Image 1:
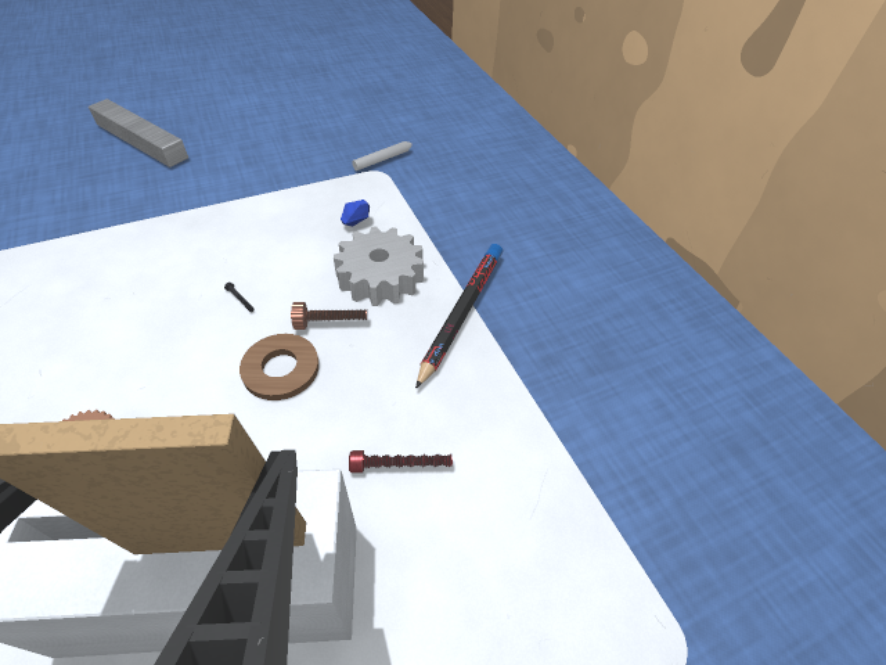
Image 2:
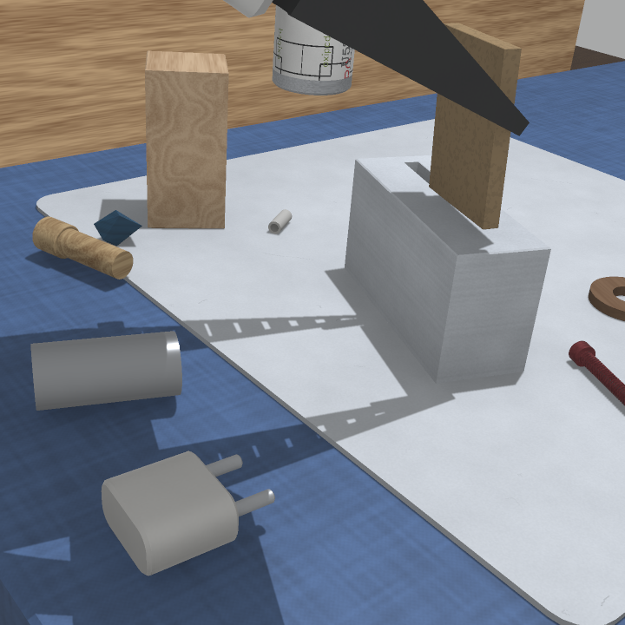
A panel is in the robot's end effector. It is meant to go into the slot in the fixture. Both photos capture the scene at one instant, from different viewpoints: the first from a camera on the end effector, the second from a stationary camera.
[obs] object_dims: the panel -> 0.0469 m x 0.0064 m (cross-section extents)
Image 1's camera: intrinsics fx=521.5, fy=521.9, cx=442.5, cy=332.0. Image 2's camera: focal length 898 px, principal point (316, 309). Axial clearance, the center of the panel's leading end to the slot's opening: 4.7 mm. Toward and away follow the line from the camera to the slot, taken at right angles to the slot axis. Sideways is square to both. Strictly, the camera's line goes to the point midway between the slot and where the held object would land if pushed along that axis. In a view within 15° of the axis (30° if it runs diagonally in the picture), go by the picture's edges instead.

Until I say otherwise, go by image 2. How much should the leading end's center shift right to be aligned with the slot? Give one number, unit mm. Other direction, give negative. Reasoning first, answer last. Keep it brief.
Leading end at (461, 206), slot at (433, 181)
Gap along the axis ≈ 4.7 mm
Pushed straight in, it lands at (459, 217)
Its miss has a component of 31.3 px right
Scale that way ≈ 2.46 px/mm
Offset = 31.3 / 2.46 = 12.7 mm
Answer: -12.7

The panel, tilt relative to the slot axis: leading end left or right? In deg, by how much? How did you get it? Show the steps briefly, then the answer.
Leading end at (461, 206)
50 mm back along its center line: (475, 77)
If it were straight, that would be at (482, 78)
The difference has a component of 7.3 px left
At about 2.79 px/mm, that's 7.3 / 2.79 = 2.6 mm
Its rear end leans asin(2.6 / 50) = 3° that way, so its leading end points right
Answer: 3° right

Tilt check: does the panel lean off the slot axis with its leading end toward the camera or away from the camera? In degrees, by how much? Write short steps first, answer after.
If it were straight, the panel would be seen about 68° from end-on
It's seen about 69° from end-on
Its rear end leans 69 - 68 = 1° away from the camera, so its leading end points toward the camera
Answer: 1° toward

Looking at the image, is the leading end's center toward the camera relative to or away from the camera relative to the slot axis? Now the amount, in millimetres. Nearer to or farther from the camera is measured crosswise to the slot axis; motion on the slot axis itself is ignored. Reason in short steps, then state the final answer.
Image 2: leading end at (461, 206), slot at (433, 181)
Image 1: leading end at (222, 538), slot at (97, 525)
Let g be the gap along the axis, d the offset away from image 2's camera, and s the offset to the right in image 2
s ≈ 12.7 mm
In image 2 it looks -8.4 mm out along the axis: 0.94 g + 0.34 d - 0.01 s = -8.4
In image 1 it looks -26.9 mm out along the axis: 0.57 g + 0.82 d + 0.05 s = -26.9
Solving: g = 4.5 mm, d = -36.7 mm
Answer: 36.7 mm toward
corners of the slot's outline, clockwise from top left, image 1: (18, 517), (183, 510), (177, 533), (6, 542)
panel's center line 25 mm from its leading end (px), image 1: (187, 508)
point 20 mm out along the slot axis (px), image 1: (61, 499)
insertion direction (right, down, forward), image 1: [-0.03, 0.64, 0.77]
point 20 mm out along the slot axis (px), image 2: (440, 135)
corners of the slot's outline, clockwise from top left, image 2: (404, 162), (418, 161), (466, 201), (451, 202)
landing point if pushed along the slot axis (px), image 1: (226, 544)
